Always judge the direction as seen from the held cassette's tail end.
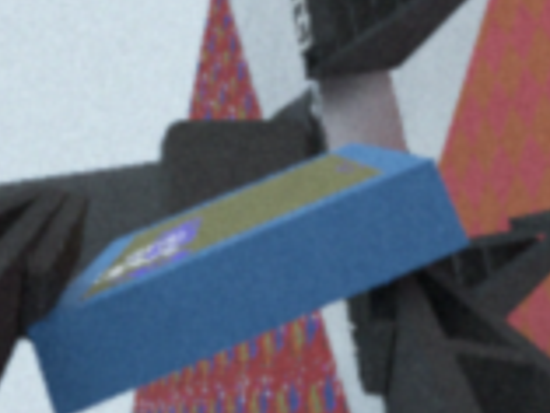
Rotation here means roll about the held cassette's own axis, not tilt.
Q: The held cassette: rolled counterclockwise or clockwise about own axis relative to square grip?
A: counterclockwise
